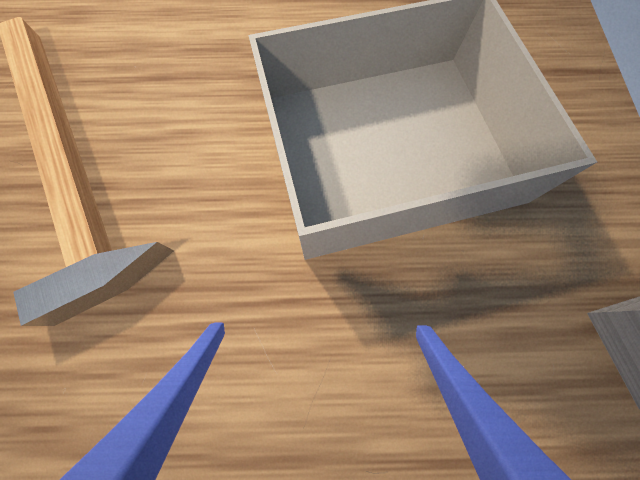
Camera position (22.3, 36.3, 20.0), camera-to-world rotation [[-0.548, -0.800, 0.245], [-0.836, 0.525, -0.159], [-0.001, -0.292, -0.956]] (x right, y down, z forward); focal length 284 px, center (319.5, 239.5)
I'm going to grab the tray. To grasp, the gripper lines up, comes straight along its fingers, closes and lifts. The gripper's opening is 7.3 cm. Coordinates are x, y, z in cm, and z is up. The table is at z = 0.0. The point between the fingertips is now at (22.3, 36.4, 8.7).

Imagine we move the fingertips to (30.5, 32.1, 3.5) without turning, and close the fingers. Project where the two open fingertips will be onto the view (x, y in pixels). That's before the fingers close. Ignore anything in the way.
(249, 179) and (361, 181)

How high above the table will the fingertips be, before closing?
3.5 cm

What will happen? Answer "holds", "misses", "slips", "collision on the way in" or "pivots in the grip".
holds

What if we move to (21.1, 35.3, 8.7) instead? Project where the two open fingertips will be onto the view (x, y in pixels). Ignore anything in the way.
(263, 338) and (457, 341)

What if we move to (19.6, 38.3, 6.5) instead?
(230, 408) and (402, 410)

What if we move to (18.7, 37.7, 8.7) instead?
(237, 442) and (450, 445)

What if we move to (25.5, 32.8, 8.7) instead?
(263, 215) and (434, 217)
